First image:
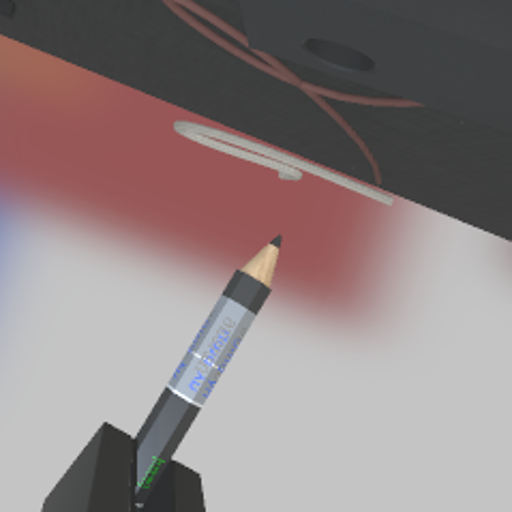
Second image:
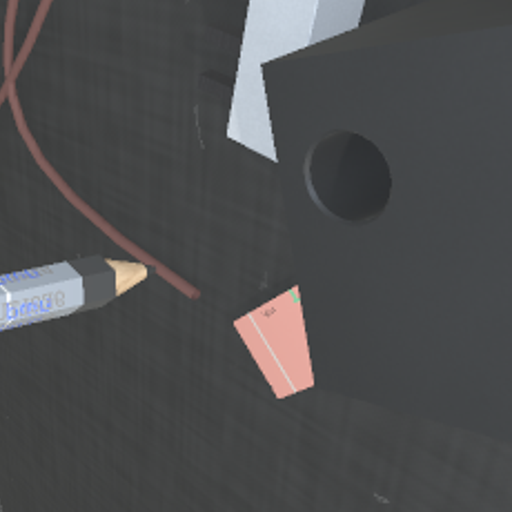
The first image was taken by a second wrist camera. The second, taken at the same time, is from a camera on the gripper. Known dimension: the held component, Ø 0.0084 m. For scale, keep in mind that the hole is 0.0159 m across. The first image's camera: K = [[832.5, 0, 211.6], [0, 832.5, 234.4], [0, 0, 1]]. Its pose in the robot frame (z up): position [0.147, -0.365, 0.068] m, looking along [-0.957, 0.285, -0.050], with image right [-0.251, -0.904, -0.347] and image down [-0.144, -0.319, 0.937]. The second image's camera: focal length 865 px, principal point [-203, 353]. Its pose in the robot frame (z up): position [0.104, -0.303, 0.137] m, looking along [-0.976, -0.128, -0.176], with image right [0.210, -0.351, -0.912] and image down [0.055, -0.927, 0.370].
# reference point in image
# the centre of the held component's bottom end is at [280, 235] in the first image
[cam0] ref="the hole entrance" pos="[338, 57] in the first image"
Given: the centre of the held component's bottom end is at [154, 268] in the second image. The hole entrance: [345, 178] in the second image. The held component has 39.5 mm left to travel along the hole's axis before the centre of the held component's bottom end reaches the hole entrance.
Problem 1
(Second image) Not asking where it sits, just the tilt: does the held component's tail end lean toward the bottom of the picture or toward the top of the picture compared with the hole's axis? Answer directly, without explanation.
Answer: Up
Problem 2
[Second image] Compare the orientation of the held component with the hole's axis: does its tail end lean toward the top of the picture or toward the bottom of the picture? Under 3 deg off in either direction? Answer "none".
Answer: Up
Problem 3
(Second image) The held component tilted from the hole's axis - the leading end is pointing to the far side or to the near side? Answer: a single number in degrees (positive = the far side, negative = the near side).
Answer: 7.7
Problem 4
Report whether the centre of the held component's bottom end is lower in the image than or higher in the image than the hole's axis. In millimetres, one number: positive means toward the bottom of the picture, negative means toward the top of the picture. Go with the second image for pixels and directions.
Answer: 1.6
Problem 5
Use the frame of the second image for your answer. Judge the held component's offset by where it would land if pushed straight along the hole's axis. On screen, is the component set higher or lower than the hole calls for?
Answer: lower
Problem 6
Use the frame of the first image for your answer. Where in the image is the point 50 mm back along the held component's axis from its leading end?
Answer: [153, 447]
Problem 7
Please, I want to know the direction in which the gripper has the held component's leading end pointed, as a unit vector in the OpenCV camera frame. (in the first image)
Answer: [0.52, -0.85, 0.10]
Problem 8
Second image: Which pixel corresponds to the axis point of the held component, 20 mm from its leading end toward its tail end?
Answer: [50, 292]
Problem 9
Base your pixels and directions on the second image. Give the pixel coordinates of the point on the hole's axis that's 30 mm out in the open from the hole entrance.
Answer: [199, 239]
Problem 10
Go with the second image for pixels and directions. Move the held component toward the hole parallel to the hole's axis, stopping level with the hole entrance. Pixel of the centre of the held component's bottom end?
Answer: [350, 186]
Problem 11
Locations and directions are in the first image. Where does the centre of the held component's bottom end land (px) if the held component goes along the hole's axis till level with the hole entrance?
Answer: [345, 58]
